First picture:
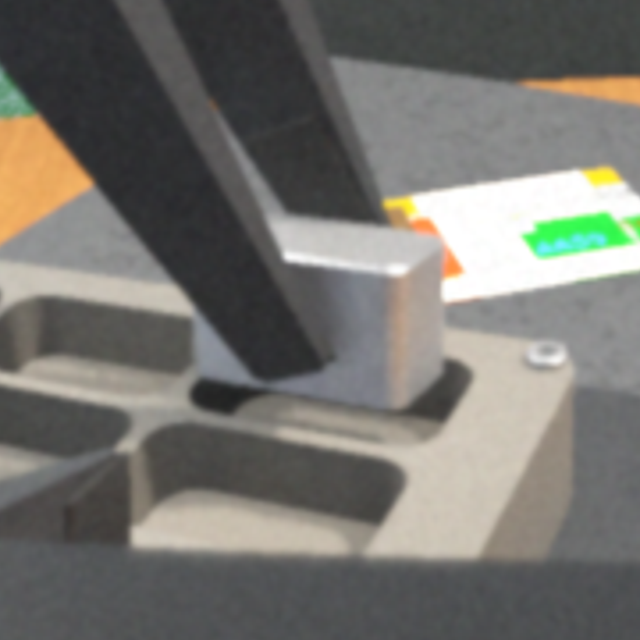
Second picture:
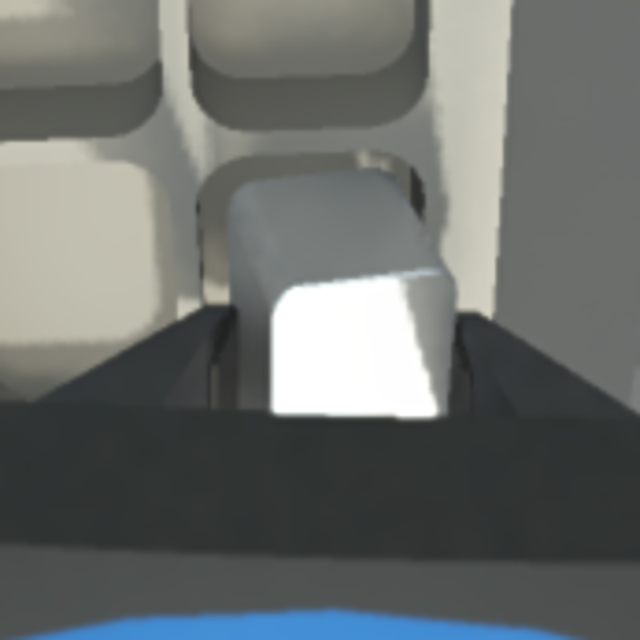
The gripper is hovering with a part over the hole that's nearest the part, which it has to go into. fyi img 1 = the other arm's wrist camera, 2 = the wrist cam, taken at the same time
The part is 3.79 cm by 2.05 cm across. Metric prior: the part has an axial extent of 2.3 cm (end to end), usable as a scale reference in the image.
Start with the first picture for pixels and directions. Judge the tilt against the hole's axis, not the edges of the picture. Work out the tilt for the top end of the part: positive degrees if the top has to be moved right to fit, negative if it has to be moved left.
-4°
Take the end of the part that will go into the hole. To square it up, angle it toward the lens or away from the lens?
Away from the lens
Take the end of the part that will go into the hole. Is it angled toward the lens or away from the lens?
Toward the lens
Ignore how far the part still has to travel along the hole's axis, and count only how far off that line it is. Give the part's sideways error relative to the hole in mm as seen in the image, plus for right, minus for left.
-2 mm
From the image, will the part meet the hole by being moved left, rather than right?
No
